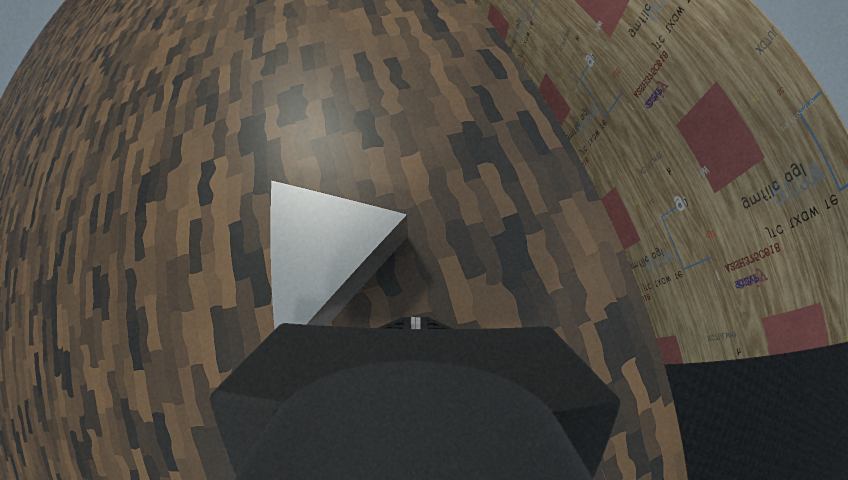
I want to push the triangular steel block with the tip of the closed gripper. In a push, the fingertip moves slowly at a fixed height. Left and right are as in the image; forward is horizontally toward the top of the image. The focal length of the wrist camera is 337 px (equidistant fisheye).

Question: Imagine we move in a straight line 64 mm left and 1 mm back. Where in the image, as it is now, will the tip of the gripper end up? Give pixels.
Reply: (290, 318)

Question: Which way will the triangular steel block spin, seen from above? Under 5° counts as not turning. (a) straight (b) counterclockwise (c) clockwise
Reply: c
